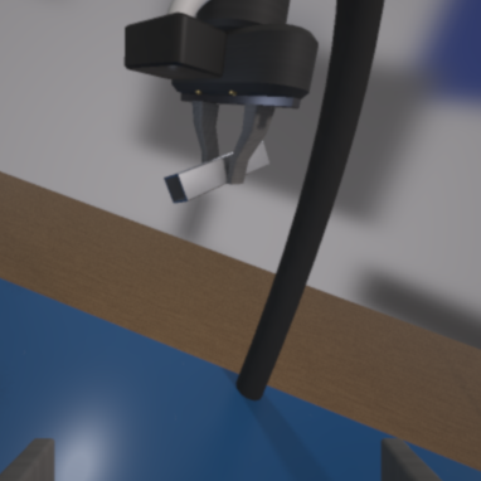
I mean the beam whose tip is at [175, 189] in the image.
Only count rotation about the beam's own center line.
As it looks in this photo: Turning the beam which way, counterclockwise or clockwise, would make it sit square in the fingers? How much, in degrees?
21 degrees clockwise

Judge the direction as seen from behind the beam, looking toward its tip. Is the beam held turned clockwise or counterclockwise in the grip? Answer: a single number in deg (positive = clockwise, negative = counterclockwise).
21

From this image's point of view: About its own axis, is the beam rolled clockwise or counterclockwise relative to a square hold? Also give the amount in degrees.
21 degrees counterclockwise

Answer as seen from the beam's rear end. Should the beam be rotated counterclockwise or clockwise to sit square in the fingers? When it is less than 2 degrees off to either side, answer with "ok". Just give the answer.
Counterclockwise
